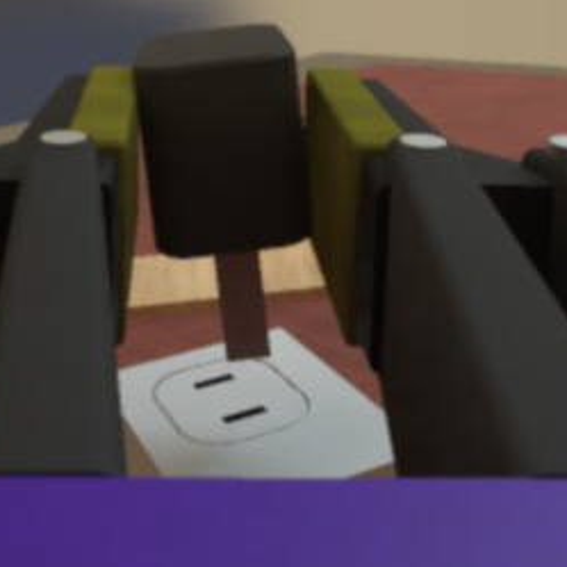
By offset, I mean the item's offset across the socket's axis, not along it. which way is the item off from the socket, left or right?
right

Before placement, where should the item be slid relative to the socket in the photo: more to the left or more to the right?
It should be slid more to the left.

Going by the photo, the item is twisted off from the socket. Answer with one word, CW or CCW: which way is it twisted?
CW

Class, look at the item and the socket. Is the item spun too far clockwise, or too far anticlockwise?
clockwise

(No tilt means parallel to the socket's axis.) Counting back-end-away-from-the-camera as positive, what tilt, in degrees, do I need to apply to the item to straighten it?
2 degrees

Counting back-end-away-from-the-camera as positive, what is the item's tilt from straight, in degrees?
-2 degrees

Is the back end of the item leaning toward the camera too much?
Yes

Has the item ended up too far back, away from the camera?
No
